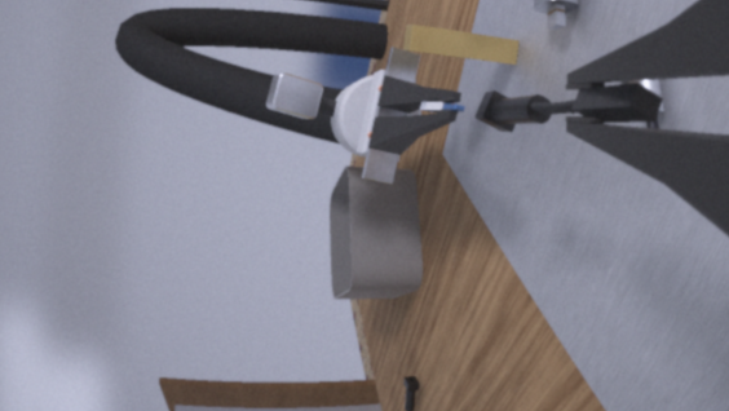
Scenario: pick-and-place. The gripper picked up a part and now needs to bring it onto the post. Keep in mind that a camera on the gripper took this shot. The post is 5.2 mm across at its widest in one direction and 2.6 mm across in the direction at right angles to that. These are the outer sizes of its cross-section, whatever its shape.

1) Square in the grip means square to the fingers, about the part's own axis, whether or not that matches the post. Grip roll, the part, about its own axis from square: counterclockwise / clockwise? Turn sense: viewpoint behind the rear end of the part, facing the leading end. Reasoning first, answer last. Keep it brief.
Across its leading end, its midline runs from [488, 125] to [500, 98]
Square in the fingers, that would run from [494, 126] to [494, 97]
So it's rolled about 25° clockwise
Final answer: clockwise
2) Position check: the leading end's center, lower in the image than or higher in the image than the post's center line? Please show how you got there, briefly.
Leading end at [494, 112], post at [460, 107]
Gap along the axis ≈ 30.2 mm
Pushed straight on, it lands at [467, 111]
Its miss has a component of 3.1 px down in the image
Scale that way ≈ 2.1 px/mm
Offset = 3.1 / 2.1 = 1.5 mm
Final answer: lower
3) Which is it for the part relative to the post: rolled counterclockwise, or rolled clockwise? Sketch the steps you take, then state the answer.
Across its leading end, its midline runs from [488, 125] to [500, 98]
Matched to the post, that would run from [491, 126] to [497, 97]
So it's rolled about 12° clockwise
Final answer: clockwise
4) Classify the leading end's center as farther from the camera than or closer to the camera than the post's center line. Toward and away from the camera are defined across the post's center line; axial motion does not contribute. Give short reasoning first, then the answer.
Leading end at [494, 112], post at [460, 107]
Gap along the axis ≈ 30.2 mm
Pushed straight on, it lands at [467, 111]
Its miss has a component of 7.6 px farther from the camera
Scale that way ≈ 1.95 px/mm
Offset = 7.6 / 1.95 = 3.9 mm
Final answer: farther
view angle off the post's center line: 21°
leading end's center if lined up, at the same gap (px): [486, 108]
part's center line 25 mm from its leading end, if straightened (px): [522, 113]
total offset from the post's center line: 4.1 mm
